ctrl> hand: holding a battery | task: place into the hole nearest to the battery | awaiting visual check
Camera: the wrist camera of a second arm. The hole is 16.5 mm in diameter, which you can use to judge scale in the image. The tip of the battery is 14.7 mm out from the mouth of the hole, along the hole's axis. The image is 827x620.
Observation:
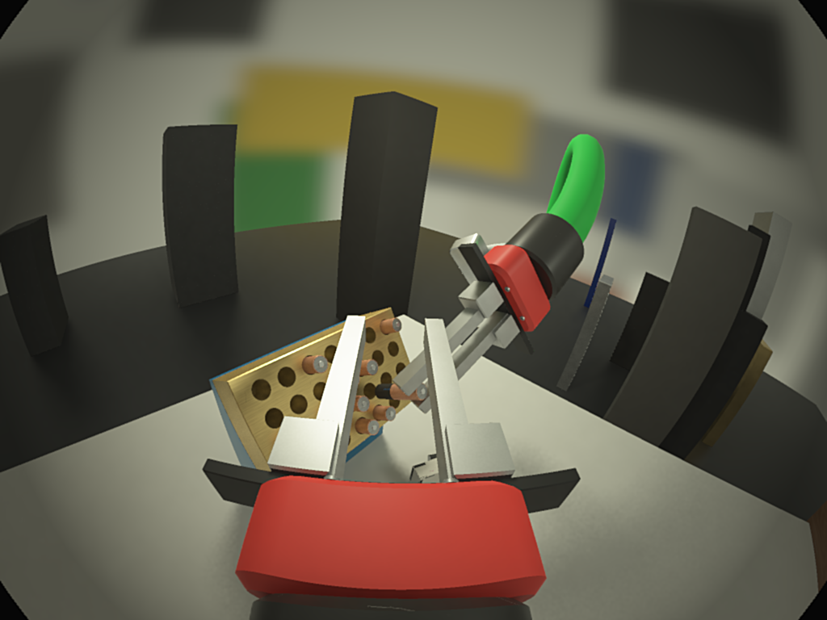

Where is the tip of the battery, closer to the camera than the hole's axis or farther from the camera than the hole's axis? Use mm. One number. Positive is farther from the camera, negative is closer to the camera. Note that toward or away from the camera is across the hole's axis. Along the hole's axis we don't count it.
-0.2

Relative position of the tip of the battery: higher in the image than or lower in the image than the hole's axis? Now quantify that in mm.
0.2 mm lower
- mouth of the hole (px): (370, 391)
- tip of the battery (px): (380, 391)
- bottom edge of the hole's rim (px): (370, 399)
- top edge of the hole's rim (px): (370, 382)
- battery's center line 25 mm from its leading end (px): (399, 391)
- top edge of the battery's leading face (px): (380, 383)
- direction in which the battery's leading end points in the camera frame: [-0.75, 0.18, 0.64]
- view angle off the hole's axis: 40.4°
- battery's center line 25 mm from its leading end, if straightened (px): (399, 391)
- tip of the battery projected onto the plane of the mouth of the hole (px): (369, 391)
